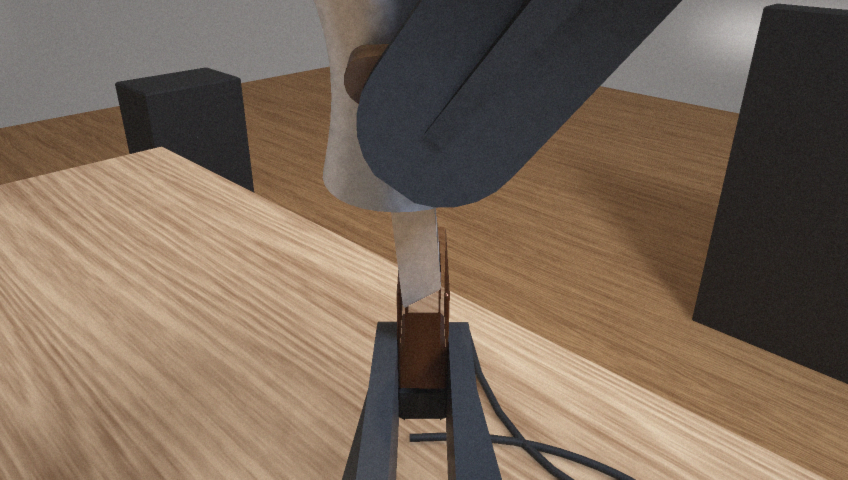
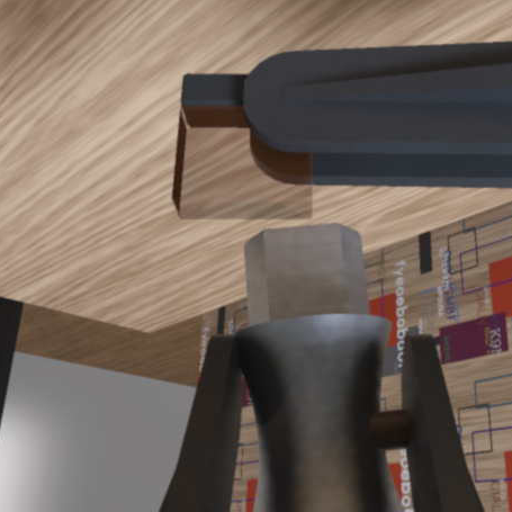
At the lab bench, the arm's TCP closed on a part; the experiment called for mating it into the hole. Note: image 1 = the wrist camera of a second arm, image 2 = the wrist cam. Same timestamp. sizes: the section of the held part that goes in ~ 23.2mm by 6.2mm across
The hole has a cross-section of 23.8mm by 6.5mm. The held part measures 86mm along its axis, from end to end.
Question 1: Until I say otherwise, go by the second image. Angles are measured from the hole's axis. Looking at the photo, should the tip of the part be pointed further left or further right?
It should be pointed further right.

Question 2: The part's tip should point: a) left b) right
b

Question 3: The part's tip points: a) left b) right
a

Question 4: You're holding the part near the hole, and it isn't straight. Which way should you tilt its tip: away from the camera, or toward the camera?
away

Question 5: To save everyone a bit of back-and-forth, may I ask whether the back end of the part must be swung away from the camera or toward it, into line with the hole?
Toward

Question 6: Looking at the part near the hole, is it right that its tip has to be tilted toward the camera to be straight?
No

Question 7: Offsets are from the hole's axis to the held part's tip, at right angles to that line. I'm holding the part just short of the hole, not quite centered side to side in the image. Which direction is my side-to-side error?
Rightward.

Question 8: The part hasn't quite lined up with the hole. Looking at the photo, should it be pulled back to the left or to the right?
It should be pulled back to the left.

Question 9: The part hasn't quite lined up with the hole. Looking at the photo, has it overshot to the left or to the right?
It has overshot to the right.
